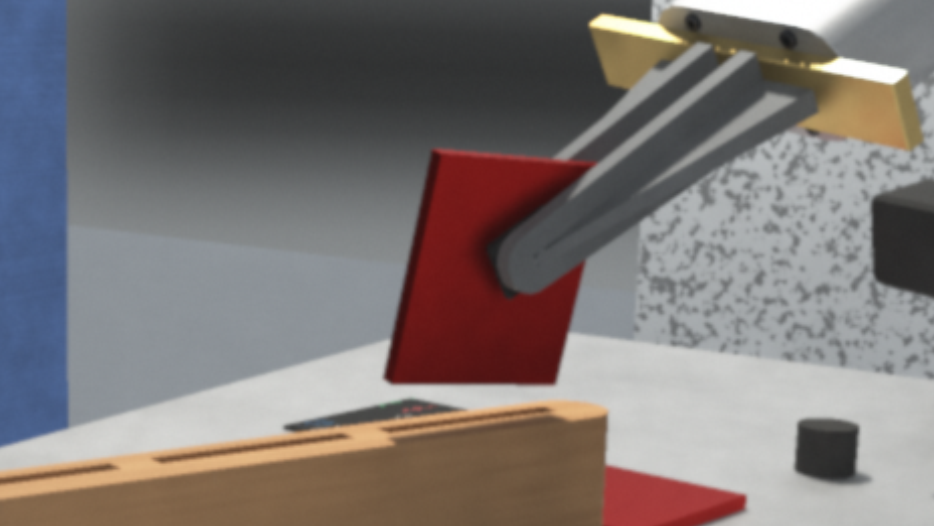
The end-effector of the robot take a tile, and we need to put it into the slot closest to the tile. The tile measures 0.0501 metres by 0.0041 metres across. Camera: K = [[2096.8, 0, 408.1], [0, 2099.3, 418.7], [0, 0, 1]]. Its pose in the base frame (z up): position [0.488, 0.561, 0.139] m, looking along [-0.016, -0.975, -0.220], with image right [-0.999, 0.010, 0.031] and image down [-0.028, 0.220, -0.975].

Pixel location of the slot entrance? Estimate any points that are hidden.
(468, 419)
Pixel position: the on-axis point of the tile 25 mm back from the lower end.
(493, 284)
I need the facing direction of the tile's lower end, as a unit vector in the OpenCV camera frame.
[-0.20, 0.93, 0.30]
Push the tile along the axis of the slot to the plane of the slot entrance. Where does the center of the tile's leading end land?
(469, 421)
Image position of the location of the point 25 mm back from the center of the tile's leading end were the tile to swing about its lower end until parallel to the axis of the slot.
(475, 280)
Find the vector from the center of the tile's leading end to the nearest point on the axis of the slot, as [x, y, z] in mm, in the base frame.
[0.2, -2.6, 0.0]
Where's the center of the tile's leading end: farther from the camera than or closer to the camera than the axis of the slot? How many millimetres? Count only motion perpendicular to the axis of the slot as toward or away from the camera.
Unclear from this view: somewhere between 10.0 mm closer and 0.0 mm. I'd look again from closer, or from another side.
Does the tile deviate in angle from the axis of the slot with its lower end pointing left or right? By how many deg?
10.2 degrees left
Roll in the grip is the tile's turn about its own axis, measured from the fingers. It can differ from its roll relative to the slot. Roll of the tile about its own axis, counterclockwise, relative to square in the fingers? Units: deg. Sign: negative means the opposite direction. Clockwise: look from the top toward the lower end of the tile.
-1.0
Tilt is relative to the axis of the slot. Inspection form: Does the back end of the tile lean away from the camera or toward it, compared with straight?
The back end leans 4.5° toward the camera.
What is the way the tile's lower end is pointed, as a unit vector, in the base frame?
[0.17, -0.08, -0.98]
